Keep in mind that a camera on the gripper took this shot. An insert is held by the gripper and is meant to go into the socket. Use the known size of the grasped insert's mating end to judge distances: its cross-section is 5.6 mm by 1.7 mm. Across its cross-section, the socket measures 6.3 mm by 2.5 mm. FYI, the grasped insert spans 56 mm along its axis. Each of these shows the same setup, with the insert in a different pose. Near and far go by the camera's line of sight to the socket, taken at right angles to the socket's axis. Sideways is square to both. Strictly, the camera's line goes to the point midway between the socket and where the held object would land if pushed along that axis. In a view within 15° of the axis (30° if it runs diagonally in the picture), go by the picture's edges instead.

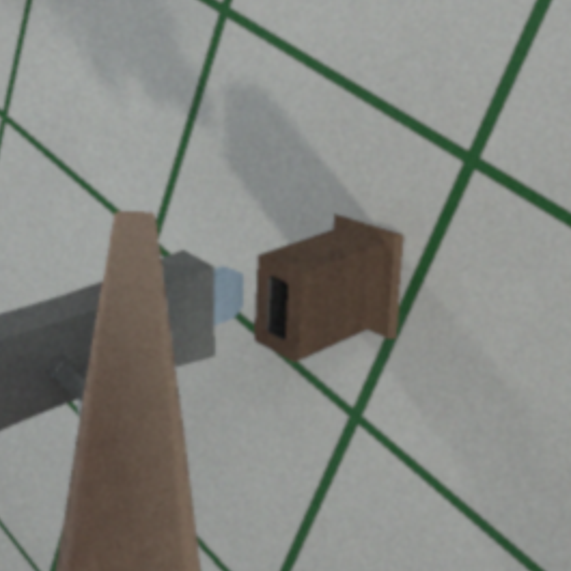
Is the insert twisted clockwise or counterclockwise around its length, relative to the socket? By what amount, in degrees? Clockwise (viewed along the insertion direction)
0.0 deg
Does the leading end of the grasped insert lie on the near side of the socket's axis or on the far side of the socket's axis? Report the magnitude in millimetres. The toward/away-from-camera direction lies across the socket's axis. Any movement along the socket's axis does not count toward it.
far side, 4.1 mm
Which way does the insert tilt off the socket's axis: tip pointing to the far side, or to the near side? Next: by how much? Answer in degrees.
near side, 6.7 deg
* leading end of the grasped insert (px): (240, 288)
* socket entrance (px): (277, 307)
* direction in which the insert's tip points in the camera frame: [0.83, -0.15, 0.54]

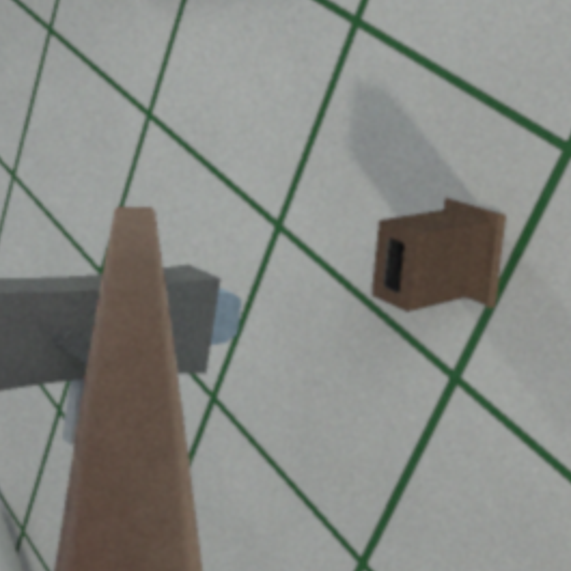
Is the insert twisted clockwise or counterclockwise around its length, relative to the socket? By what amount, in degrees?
counterclockwise, 2.5 deg
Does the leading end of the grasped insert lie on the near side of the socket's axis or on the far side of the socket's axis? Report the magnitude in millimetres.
far side, 0.9 mm
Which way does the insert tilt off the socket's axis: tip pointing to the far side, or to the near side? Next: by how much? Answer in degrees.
far side, 5.0 deg
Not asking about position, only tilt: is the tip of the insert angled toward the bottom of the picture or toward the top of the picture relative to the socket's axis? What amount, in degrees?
down, 5.7 deg
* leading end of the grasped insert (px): (235, 315)
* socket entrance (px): (393, 265)
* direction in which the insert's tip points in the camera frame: [0.79, 0.09, 0.61]

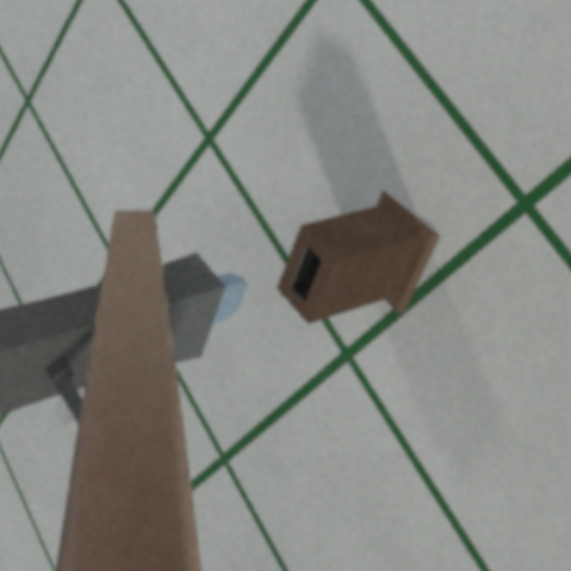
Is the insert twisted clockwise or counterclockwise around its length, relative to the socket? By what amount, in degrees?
0.0 deg
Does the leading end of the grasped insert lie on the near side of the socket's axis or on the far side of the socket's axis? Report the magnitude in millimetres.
near side, 0.1 mm
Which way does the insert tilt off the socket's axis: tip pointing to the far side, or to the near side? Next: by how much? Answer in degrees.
near side, 0.2 deg
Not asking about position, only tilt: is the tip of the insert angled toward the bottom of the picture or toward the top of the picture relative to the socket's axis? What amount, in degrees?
up, 0.2 deg
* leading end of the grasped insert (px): (239, 293)
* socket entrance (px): (305, 274)
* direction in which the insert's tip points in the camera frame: [0.82, -0.10, 0.56]

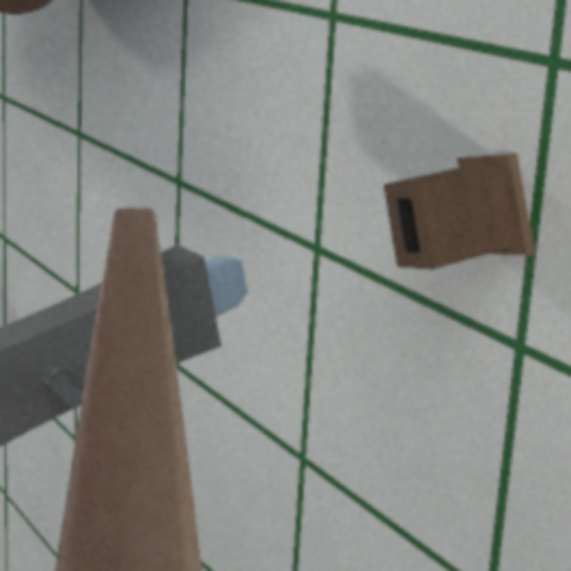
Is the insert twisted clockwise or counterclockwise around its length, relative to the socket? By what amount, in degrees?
clockwise, 12.8 deg
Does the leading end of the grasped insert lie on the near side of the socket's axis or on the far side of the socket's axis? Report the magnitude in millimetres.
far side, 1.7 mm
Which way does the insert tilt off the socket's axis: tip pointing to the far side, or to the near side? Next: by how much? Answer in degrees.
near side, 3.8 deg
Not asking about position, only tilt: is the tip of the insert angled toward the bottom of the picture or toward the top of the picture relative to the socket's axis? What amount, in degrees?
up, 8.7 deg
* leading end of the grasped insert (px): (241, 275)
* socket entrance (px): (408, 225)
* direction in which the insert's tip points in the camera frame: [0.85, -0.27, 0.46]

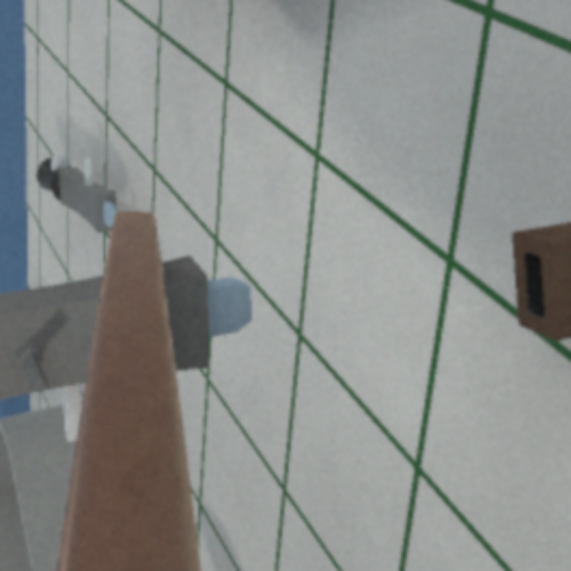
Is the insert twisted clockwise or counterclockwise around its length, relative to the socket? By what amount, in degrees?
clockwise, 11.0 deg
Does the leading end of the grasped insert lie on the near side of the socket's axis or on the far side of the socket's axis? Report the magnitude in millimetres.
far side, 10.1 mm
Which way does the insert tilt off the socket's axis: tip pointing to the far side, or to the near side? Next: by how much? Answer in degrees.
0.0 deg
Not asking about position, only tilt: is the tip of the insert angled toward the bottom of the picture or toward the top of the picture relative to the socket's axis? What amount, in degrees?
0.0 deg
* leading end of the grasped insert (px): (249, 301)
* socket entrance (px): (534, 285)
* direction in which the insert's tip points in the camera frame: [0.95, -0.10, 0.28]

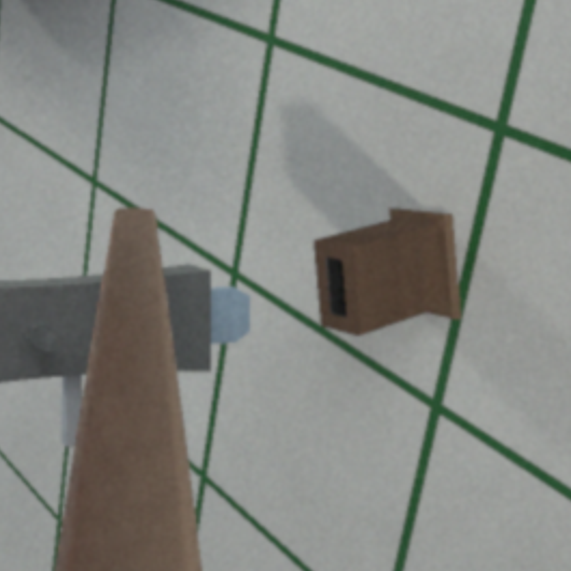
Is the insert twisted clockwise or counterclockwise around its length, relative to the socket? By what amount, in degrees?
counterclockwise, 2.6 deg
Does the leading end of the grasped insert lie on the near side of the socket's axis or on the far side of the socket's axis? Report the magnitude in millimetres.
far side, 1.2 mm
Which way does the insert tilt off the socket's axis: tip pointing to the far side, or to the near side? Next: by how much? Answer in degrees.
near side, 8.2 deg
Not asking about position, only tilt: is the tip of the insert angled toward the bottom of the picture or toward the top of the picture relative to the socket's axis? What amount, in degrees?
down, 11.1 deg
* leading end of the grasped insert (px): (247, 312)
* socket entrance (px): (336, 287)
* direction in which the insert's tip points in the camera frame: [0.92, 0.03, 0.38]

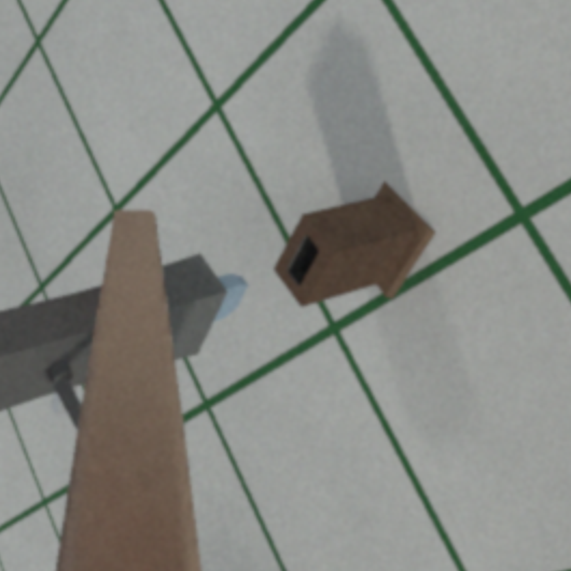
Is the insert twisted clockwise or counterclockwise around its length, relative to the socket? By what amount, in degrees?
counterclockwise, 1.3 deg
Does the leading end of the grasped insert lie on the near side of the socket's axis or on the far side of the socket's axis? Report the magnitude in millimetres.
near side, 3.1 mm
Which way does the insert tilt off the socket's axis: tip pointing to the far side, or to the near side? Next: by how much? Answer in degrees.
far side, 0.3 deg
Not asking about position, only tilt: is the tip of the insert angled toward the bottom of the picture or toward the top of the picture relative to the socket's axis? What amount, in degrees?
up, 0.3 deg
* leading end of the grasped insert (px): (239, 292)
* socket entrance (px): (302, 260)
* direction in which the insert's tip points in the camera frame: [0.82, -0.10, 0.56]

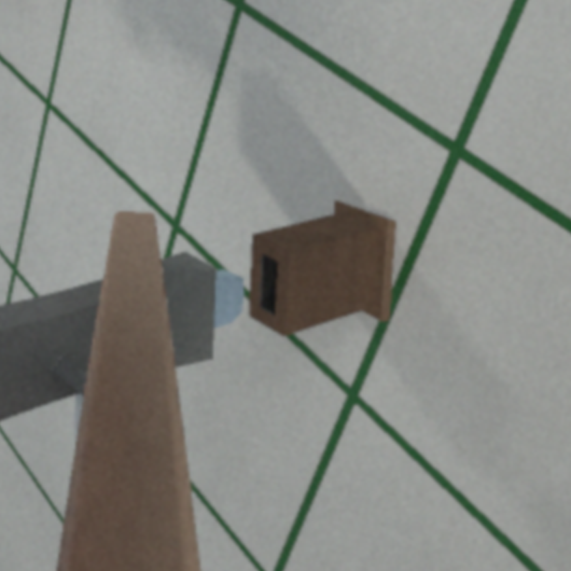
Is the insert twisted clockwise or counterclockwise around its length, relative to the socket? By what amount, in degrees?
0.0 deg
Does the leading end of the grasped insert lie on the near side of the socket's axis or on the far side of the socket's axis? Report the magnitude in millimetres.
0.0 mm
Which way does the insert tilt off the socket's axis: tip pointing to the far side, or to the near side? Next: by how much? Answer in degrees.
0.0 deg
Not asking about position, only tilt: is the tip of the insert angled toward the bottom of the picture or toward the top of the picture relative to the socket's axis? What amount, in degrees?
0.0 deg
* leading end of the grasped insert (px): (239, 292)
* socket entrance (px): (268, 284)
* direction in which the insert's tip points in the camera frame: [0.82, -0.10, 0.56]
